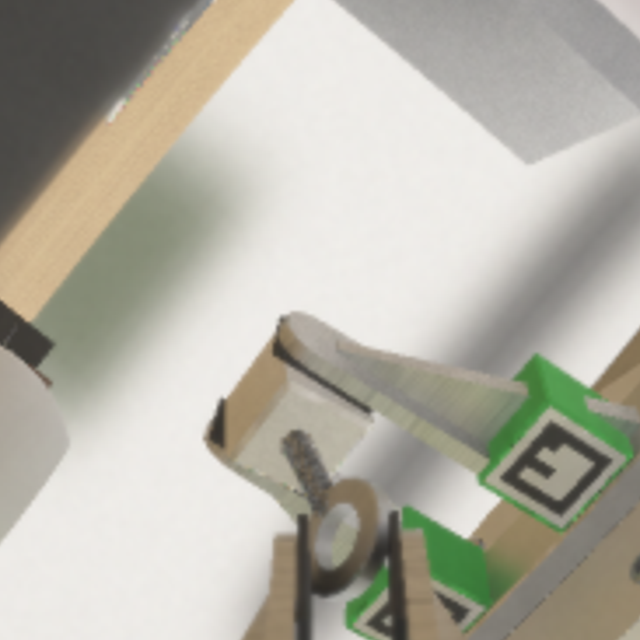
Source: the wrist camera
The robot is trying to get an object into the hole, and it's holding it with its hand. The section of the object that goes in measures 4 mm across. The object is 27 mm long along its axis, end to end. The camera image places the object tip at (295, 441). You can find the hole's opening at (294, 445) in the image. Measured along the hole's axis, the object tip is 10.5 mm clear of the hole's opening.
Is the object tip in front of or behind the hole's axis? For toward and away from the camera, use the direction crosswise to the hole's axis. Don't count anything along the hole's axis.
in front
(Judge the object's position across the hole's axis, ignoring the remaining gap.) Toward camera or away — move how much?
8.3 mm away from the camera.
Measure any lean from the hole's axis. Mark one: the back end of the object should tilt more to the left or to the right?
left
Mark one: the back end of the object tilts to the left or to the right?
right
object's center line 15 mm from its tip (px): (330, 511)
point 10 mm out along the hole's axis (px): (299, 489)
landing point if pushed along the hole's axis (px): (290, 396)
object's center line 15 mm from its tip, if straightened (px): (304, 515)
